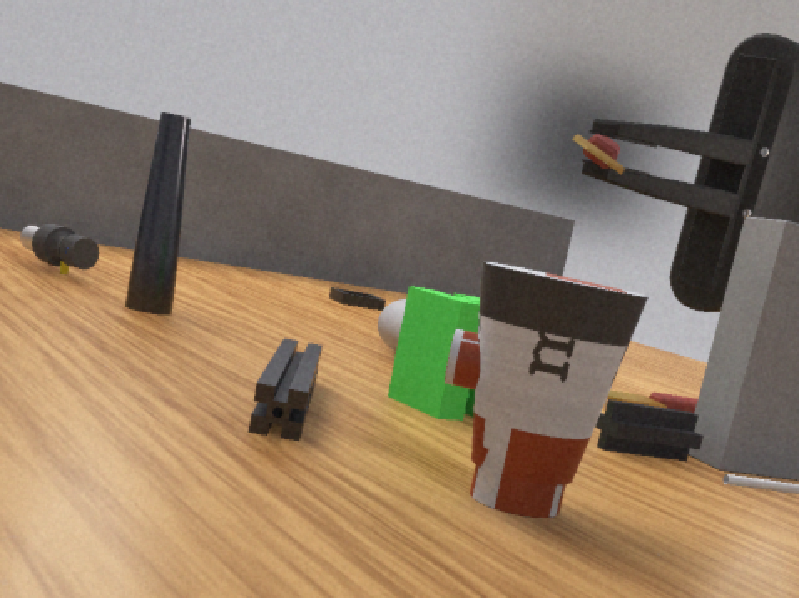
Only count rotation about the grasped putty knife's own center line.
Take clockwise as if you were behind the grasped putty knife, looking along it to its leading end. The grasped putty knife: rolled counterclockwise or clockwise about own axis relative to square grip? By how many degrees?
counterclockwise, 22.0°

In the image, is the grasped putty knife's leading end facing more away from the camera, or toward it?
toward

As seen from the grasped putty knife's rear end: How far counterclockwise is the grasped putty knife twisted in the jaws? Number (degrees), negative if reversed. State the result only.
22.0
